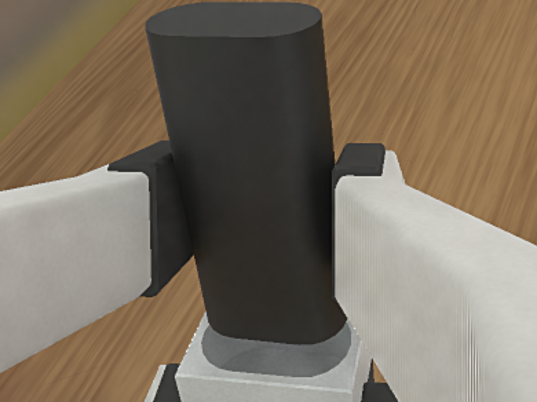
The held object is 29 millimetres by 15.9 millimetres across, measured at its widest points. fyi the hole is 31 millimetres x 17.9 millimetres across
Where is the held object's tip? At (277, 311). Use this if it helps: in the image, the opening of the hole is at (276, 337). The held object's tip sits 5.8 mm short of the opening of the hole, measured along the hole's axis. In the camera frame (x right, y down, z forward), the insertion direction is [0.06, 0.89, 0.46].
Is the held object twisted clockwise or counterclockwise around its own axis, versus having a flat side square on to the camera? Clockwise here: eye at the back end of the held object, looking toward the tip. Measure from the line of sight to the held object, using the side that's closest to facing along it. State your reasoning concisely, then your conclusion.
Across its tip, its midline runs from (211, 304) to (346, 318)
Square to the camera, that would run from (205, 325) to (346, 297)
So it's rolled about 23° clockwise
=> Clockwise
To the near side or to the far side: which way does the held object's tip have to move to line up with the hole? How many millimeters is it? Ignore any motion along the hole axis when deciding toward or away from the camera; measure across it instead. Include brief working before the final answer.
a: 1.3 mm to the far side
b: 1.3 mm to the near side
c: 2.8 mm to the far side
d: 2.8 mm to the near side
Tip at (277, 311), hole at (276, 337)
Gap along the axis ≈ 5.8 mm
Pushed straight in, it lands at (280, 331)
Its miss has a component of 4.9 px to the far side
Scale that way ≈ 3.71 px/mm
Offset = 4.9 / 3.71 = 1.3 mm
=> b
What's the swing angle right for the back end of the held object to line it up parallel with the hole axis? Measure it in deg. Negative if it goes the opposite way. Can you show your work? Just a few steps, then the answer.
Tip at (277, 311)
50 mm back along its center line: (243, 89)
If it were straight, that would be at (243, 92)
The difference has a component of 0.9 px right
At about 6.01 px/mm, that's 0.9 / 6.01 = 0.1 mm
Its back end leans asin(0.1 / 50) = 0° that way
=> 0
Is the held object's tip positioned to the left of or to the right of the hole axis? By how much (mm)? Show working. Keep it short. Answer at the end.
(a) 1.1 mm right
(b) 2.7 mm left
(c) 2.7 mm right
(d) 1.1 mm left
Tip at (277, 311), hole at (276, 337)
Gap along the axis ≈ 5.8 mm
Pushed straight in, it lands at (280, 331)
Its miss has a component of 5.3 px right
Scale that way ≈ 4.96 px/mm
Offset = 5.3 / 4.96 = 1.1 mm
=> a
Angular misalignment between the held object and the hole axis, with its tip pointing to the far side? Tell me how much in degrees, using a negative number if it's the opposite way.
-1
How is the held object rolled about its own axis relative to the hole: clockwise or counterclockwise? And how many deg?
2 deg clockwise
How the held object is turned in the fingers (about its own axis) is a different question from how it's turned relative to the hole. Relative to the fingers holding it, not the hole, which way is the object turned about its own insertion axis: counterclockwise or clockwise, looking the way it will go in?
Clockwise
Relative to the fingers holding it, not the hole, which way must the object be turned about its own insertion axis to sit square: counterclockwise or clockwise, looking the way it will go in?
Counterclockwise
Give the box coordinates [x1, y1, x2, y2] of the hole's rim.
[202, 303, 351, 377]
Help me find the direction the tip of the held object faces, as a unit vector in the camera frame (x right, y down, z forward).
[0.06, 0.90, 0.44]
